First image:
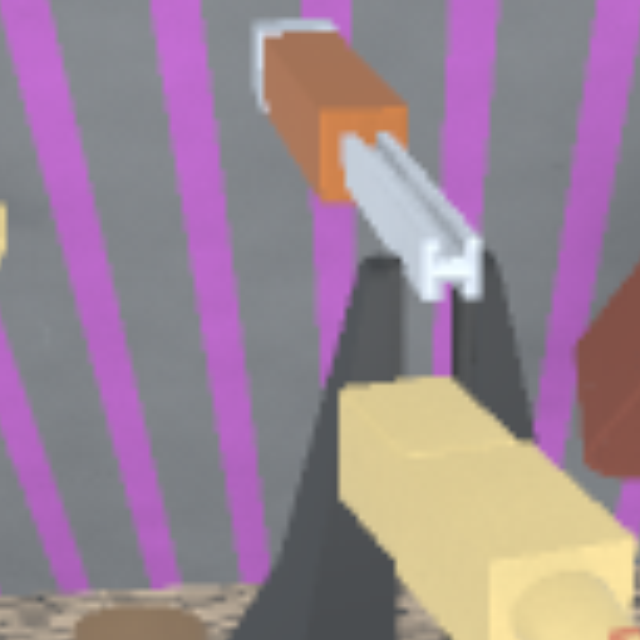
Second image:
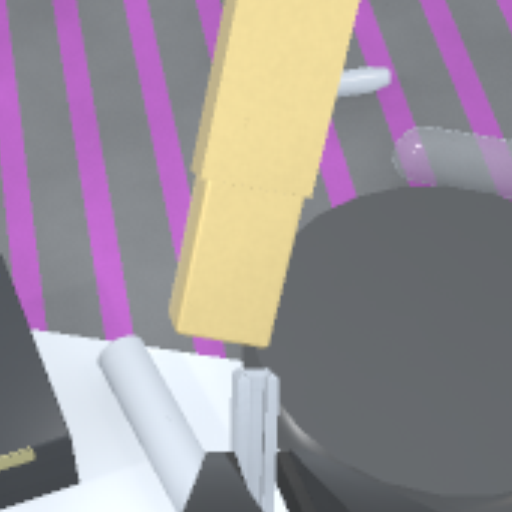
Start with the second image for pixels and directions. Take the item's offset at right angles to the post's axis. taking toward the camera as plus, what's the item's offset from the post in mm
+14 mm

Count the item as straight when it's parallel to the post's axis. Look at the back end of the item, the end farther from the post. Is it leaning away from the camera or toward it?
Toward it

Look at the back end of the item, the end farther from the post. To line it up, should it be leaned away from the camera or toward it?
Away

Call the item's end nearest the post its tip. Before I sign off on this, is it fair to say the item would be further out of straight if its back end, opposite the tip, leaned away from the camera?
No

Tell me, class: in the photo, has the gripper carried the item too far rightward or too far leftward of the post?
It has carried it too far leftward.

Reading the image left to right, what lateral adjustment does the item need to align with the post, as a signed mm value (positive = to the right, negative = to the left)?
+5 mm

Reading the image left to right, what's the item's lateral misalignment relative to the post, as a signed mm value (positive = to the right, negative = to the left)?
-5 mm

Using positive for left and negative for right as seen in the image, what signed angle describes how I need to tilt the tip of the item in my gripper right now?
-11°

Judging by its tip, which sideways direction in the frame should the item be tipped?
Right
